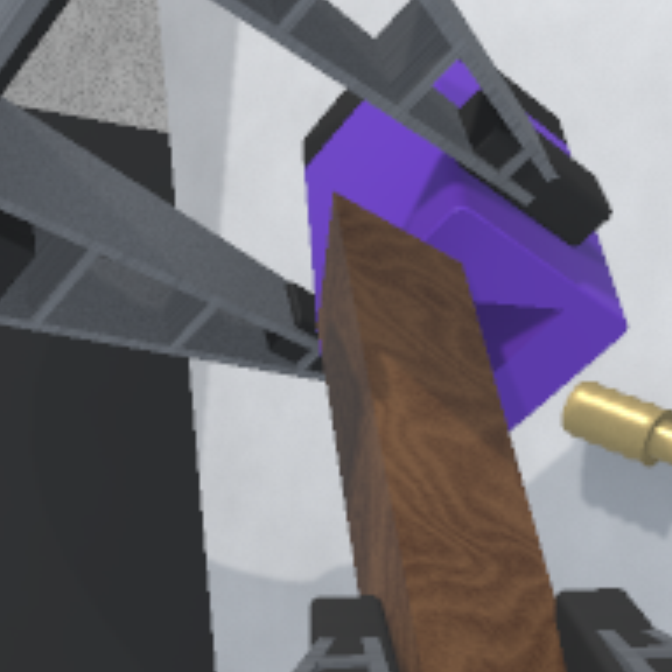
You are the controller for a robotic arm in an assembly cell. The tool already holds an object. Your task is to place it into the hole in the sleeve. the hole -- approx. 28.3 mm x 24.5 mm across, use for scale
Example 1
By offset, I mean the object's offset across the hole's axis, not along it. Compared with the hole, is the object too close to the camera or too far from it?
Too close
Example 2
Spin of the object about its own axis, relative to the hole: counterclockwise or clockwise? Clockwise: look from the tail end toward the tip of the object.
clockwise
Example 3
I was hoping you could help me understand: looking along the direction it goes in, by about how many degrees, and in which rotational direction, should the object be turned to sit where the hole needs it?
26.7° counterclockwise
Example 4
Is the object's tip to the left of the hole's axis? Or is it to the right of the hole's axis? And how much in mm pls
15 mm left
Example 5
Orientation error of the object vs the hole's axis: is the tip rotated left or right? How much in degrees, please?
2.4° left
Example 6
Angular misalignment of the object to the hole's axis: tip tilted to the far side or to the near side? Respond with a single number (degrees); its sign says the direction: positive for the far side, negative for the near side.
-2.4
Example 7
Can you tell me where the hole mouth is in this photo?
[473, 340]
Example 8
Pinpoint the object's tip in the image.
[370, 258]
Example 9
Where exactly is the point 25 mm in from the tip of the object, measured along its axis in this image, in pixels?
[390, 358]
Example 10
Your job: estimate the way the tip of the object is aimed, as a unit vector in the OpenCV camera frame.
[-0.08, -0.77, 0.63]
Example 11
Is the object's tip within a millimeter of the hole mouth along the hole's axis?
yes
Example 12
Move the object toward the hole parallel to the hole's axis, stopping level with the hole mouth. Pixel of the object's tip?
[369, 255]
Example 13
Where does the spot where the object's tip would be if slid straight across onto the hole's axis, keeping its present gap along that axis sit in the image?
[473, 343]
